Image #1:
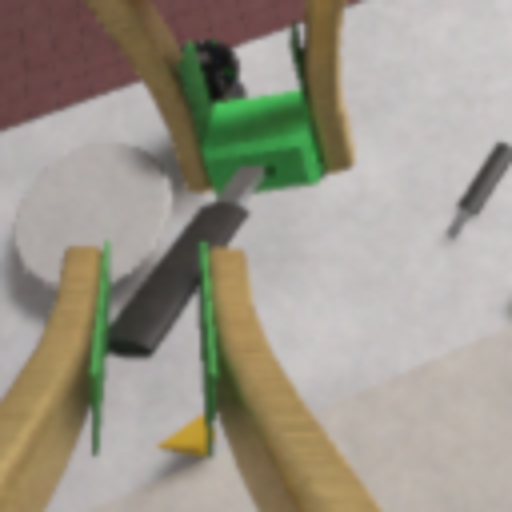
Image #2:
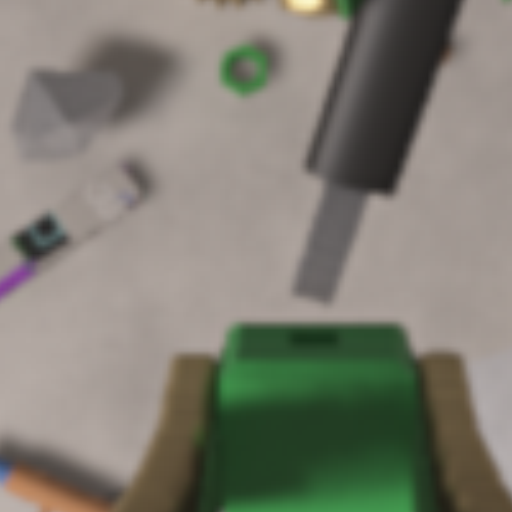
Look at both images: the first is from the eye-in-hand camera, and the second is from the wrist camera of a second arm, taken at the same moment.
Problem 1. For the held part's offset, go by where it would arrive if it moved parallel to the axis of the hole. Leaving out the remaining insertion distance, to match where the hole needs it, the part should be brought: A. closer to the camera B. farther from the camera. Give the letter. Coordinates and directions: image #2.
B
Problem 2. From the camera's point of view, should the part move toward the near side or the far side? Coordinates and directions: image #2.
Toward the far side.
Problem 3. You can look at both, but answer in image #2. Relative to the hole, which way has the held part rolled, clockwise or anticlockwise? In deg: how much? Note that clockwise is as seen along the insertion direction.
Can't tell exactly from this view: somewhere between 22° clockwise and 24° anticlockwise. I'd look again from closer, or from another side.
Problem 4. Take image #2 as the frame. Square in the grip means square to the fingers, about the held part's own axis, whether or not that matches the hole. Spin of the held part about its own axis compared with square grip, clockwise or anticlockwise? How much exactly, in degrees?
Can't tell exactly from this view: probably between 5° clockwise and 41° anticlockwise. I'd look again from closer, or from another side.
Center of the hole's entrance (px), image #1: [262, 172]
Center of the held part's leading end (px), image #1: [253, 171]
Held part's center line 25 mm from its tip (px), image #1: [207, 233]
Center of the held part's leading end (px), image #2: [311, 295]
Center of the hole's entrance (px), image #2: [314, 338]
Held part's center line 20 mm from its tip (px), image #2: [357, 157]
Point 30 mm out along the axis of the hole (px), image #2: [313, 133]
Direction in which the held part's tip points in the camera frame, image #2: [-0.28, 0.89, 0.36]
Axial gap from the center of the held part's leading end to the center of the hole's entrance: 10.0 mm
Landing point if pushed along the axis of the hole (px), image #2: [311, 362]
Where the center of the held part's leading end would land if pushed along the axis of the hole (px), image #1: [257, 150]
